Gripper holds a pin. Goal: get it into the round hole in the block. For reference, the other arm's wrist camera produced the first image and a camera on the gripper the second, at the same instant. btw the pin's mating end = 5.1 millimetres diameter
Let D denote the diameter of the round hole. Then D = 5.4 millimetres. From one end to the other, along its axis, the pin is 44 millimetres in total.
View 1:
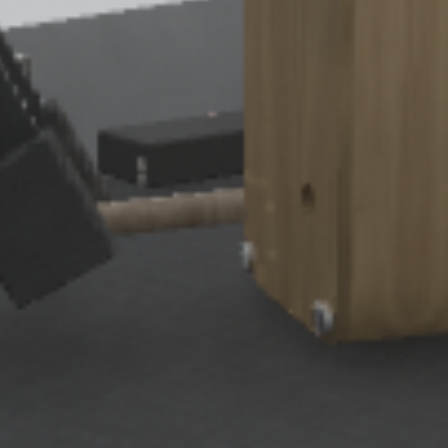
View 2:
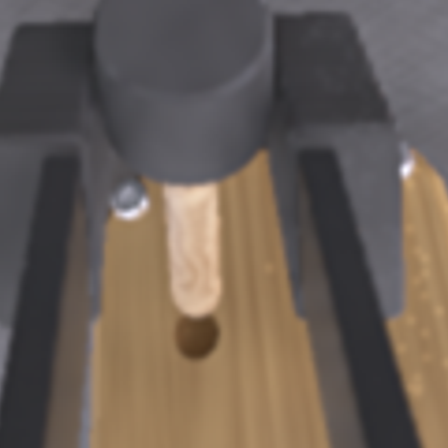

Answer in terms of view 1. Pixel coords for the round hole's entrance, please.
(308, 200)

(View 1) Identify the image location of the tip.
(243, 205)

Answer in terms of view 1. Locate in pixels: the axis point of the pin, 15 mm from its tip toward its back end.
(146, 215)

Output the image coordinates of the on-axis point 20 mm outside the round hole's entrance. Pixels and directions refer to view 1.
(182, 210)

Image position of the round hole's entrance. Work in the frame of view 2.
(196, 333)

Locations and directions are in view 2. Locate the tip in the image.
(196, 290)

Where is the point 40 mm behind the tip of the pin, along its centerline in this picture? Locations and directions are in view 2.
(183, 48)

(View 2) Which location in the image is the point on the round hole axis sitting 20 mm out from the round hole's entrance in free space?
(145, 258)

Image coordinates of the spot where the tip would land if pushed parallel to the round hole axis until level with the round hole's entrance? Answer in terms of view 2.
(217, 324)

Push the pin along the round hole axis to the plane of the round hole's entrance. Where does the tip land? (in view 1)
(302, 201)

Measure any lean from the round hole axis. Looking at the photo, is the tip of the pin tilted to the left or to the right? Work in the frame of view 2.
To the left.

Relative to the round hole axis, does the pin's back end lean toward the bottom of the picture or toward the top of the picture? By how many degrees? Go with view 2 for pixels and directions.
Up, 5 deg

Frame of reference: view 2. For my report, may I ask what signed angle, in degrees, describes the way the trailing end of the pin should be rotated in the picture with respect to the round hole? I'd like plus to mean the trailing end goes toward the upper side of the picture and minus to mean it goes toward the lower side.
-5°

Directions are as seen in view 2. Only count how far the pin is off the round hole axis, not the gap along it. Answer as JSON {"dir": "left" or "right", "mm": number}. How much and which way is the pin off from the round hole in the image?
{"dir": "right", "mm": 2.5}

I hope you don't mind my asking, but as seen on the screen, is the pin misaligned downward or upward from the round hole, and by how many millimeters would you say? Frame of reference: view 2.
Upward, 0.7 mm
